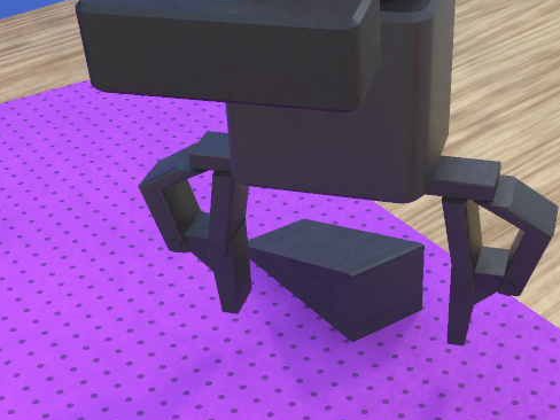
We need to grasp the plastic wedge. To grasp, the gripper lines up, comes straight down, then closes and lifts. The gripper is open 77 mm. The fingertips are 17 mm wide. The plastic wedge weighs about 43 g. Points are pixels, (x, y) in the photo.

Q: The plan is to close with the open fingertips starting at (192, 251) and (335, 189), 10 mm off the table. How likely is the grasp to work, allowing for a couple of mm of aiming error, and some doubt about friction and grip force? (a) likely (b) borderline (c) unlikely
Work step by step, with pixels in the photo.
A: Way in: clear.
Between the pads: nothing. They close 4 mm short of it.
Answer: c
